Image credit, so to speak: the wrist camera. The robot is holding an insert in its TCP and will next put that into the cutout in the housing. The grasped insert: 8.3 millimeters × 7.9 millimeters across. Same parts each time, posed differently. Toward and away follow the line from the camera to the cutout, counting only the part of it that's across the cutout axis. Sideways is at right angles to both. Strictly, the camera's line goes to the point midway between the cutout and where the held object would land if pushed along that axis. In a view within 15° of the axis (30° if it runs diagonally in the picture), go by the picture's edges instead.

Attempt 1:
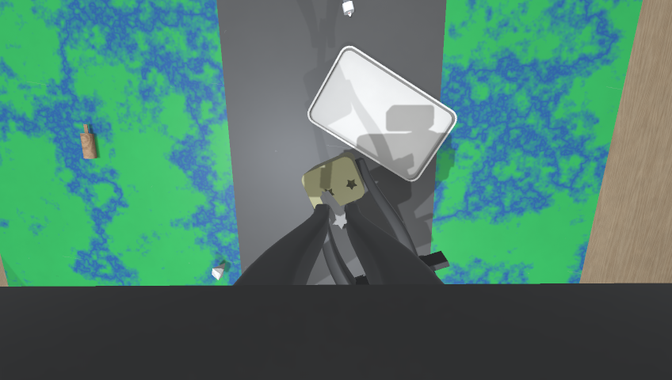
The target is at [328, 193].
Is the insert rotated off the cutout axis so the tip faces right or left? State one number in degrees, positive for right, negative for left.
-9

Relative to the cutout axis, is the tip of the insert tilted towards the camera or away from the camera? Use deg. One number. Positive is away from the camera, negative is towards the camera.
+11

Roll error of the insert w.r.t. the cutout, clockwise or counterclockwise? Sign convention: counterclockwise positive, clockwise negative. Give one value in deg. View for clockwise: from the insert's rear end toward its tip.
-1

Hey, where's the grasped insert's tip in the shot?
[325, 195]

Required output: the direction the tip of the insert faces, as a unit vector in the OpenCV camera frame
[-0.12, -0.15, 0.98]

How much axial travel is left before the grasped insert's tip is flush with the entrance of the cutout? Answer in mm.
Hard to tell from this far: about 0 to 21 mm. A closer look would settle it.

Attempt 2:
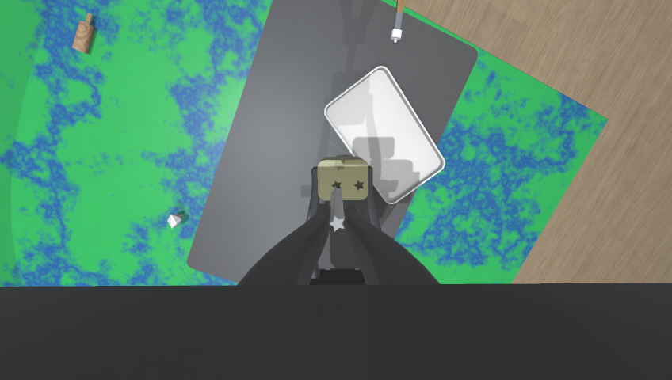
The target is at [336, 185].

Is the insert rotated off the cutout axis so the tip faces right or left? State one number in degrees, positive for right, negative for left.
0

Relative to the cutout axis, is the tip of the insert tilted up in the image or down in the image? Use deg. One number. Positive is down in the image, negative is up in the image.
0

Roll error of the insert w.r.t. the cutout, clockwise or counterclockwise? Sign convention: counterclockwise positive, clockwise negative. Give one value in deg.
0

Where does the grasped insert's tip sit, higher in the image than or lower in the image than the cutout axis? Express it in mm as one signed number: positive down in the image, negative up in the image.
0.0

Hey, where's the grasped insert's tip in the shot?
[336, 191]

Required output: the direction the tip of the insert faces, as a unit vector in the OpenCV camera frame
[0.01, -0.20, 0.98]

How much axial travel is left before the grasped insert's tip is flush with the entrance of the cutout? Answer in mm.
Hard to tell when looking along the axis: about 16 to 40 mm. A look from the side would settle it.

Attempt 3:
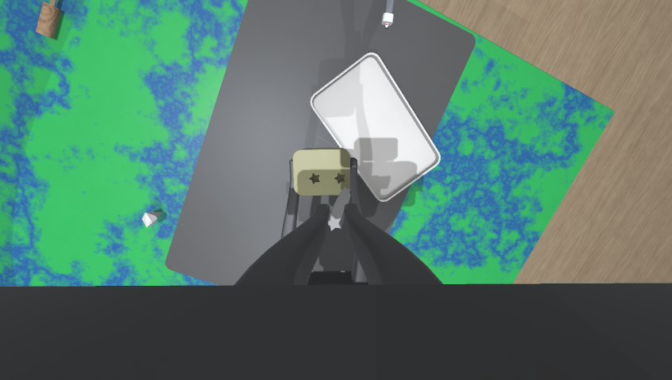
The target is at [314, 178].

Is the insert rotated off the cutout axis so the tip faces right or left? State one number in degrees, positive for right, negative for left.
+6

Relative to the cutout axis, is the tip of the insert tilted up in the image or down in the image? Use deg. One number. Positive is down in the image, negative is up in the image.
0

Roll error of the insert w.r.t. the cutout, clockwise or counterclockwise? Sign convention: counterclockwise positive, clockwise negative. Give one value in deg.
0

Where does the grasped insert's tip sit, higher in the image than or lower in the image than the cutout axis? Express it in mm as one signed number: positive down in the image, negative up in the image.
+9.9

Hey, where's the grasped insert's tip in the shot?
[346, 191]

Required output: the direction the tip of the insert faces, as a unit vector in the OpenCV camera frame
[0.13, -0.19, 0.97]

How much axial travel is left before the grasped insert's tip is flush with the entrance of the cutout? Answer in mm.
Hard to tell when looking along the axis: about 0 to 15 mm. A look from the side would settle it.

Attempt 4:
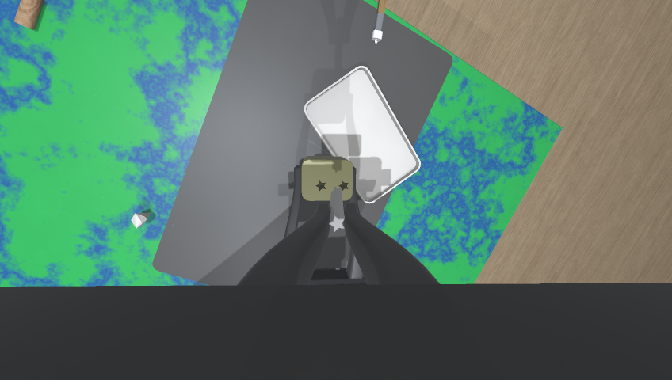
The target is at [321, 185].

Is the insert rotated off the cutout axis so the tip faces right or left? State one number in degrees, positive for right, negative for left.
+6

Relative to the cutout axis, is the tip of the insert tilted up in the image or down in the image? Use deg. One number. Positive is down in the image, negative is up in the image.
+1

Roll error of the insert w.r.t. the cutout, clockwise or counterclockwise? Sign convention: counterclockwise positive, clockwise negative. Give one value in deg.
+2

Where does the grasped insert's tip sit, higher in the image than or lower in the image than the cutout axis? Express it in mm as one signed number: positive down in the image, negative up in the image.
+0.2

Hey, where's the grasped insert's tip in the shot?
[336, 191]

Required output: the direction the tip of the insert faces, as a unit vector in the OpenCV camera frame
[0.01, -0.20, 0.98]

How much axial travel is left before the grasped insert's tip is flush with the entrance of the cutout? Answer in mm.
Hard to tell when looking along the axis: about 14 to 37 mm. A look from the side would settle it.

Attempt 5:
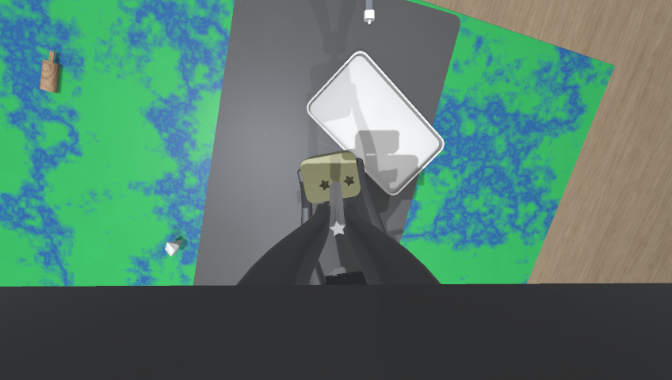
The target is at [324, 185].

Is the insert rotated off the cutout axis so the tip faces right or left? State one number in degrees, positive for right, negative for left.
-1

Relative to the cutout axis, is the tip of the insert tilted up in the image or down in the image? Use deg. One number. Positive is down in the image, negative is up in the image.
-6

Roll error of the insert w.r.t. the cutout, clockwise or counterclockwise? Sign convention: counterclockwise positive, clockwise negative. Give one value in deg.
-18

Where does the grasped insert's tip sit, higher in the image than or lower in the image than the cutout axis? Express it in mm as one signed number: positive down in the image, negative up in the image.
-1.2

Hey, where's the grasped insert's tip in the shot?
[335, 184]

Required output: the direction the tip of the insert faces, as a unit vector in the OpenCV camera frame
[0.00, -0.30, 0.95]

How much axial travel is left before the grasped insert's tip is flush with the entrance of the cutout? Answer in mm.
Hard to tell when looking along the axis: about 0 to 19 mm. A look from the side would settle it.

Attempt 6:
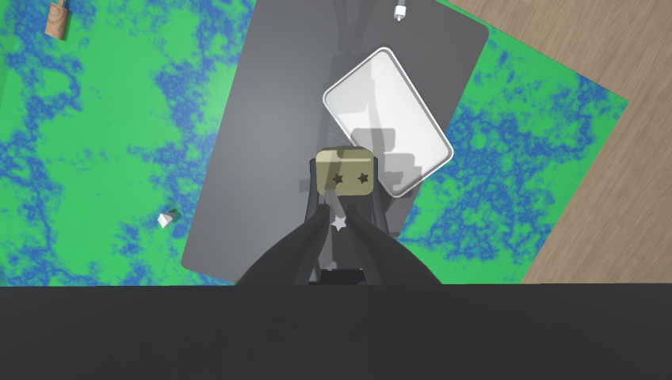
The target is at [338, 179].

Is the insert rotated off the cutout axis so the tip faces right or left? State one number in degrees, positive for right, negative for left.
-5

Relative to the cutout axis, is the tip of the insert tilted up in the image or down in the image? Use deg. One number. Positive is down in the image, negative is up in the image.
+2

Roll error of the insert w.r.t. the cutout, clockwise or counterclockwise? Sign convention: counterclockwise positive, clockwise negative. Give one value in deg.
+6

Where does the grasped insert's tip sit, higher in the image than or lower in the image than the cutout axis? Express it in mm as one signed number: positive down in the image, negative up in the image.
+9.9

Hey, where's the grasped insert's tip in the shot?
[329, 192]

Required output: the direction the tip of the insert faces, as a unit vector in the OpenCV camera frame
[-0.07, -0.19, 0.98]

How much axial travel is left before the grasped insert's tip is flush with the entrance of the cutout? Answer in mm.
Hard to tell when looking along the axis: about 0 to 15 mm. A look from the side would settle it.

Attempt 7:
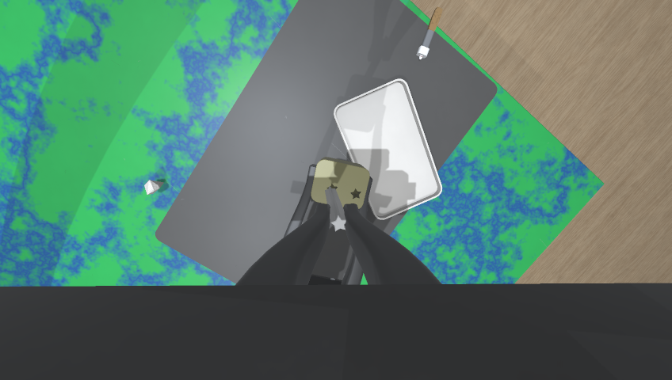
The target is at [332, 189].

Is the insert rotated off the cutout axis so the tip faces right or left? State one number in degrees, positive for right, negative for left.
-4

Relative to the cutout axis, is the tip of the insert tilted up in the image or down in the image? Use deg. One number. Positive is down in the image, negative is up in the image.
-1

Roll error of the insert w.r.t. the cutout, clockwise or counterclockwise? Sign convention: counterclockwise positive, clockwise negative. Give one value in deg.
+2

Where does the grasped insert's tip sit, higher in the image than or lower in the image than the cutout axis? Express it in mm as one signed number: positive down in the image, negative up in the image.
-0.6

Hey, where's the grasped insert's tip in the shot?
[330, 191]

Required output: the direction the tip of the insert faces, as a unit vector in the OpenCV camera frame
[-0.06, -0.21, 0.98]

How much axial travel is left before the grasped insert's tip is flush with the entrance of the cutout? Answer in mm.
Hard to tell when looking along the axis: about 3 to 25 mm. A look from the side would settle it.

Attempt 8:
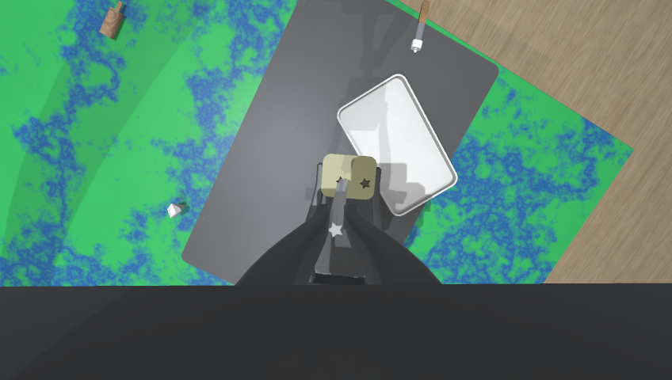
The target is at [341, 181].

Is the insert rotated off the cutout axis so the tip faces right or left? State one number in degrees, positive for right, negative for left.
+1

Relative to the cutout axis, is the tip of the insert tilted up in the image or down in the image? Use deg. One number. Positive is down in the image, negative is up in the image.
-11

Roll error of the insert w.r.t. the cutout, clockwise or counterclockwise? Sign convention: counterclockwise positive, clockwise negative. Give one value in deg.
+4

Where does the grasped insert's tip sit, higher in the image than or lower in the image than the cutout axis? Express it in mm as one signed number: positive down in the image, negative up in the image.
-0.4

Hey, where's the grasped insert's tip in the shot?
[342, 182]

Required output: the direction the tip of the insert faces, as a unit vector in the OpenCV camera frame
[0.09, -0.32, 0.94]

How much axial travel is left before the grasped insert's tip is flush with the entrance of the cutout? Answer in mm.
Hard to tell when looking along the axis: about 6 to 29 mm. A look from the side would settle it.
